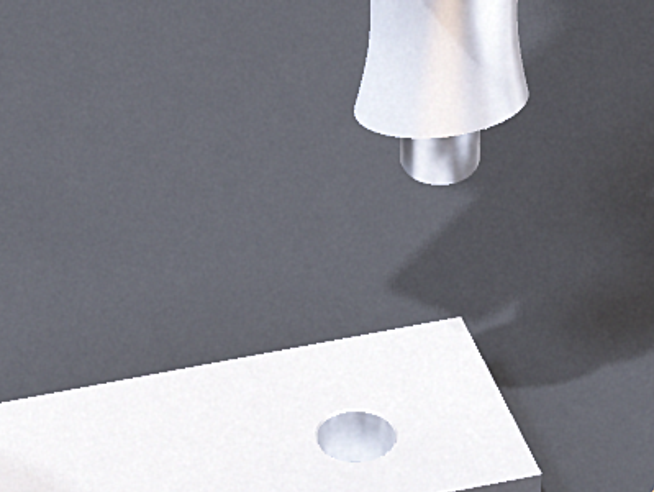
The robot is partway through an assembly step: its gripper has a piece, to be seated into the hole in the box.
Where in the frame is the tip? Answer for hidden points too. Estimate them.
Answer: (439, 162)
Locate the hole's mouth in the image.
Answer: (356, 435)
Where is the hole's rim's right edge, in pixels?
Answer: (395, 435)
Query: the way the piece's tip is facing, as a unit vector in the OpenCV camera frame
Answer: [0.07, 0.74, 0.67]
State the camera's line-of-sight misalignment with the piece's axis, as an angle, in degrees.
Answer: 54°
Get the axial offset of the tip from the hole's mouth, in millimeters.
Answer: 19.6 mm
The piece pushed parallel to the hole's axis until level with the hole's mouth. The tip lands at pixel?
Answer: (434, 354)
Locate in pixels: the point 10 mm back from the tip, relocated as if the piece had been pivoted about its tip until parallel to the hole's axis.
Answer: (442, 56)
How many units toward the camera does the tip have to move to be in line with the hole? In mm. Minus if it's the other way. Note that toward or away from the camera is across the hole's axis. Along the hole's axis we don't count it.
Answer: 10.3
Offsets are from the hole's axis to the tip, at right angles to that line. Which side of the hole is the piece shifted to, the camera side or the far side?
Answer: The far side, 10.3 mm.
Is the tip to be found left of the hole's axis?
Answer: no
